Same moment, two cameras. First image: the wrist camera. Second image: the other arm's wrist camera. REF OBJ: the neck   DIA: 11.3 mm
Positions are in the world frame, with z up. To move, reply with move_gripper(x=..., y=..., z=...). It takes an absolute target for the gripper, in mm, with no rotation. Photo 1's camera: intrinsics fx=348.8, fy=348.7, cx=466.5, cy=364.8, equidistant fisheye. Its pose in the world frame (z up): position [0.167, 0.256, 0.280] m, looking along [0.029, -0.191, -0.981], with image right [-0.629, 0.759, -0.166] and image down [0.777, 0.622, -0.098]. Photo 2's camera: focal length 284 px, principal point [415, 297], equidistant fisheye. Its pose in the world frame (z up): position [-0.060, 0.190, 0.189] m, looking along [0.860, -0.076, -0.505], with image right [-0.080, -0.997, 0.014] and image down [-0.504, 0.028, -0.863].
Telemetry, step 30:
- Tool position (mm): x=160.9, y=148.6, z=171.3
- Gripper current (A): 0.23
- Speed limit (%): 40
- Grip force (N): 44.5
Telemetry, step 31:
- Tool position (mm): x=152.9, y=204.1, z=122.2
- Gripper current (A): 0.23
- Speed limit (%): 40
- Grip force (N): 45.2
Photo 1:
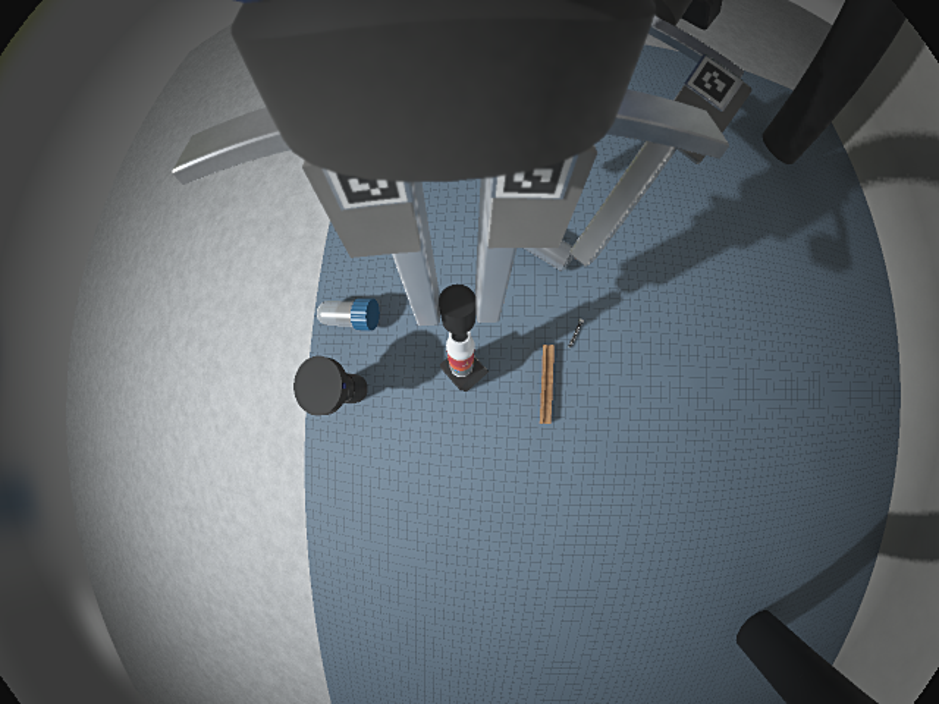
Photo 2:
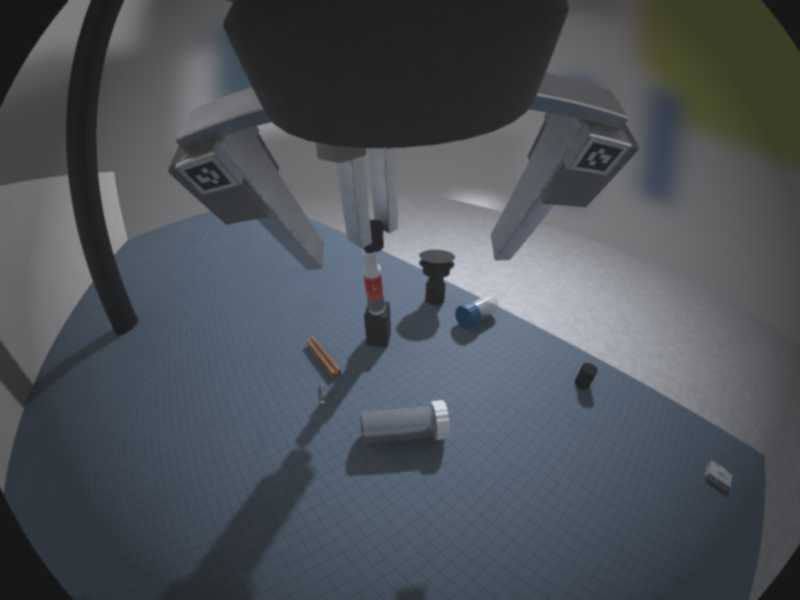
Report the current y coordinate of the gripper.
204.1 mm
